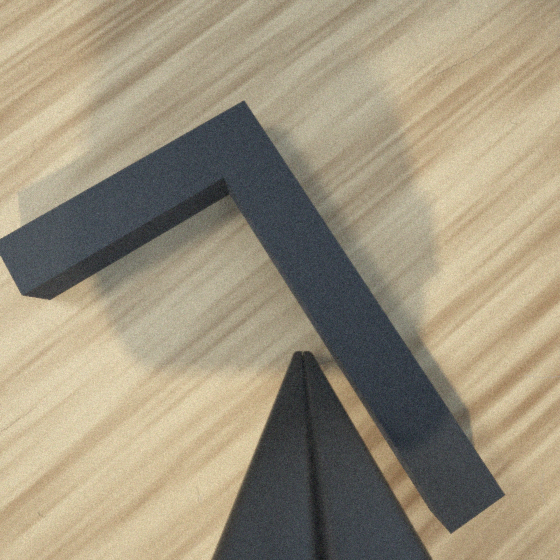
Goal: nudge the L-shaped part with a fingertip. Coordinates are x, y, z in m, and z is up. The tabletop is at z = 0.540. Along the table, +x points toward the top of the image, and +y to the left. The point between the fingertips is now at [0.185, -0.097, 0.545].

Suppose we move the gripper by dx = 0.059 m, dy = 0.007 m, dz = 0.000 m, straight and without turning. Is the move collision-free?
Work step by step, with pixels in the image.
Path of the gripper's tip: [302, 355] to [281, 182]
Height above the table: 0.005 m to 0.005 m
After 0.013 m, a finger hits the L-shaped part at [307, 312].
Answer: No

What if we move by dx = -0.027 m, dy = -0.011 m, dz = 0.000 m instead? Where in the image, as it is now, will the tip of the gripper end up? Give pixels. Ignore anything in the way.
[336, 442]

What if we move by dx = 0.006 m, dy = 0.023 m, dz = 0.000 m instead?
[233, 336]

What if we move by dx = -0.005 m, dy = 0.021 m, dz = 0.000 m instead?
[239, 371]
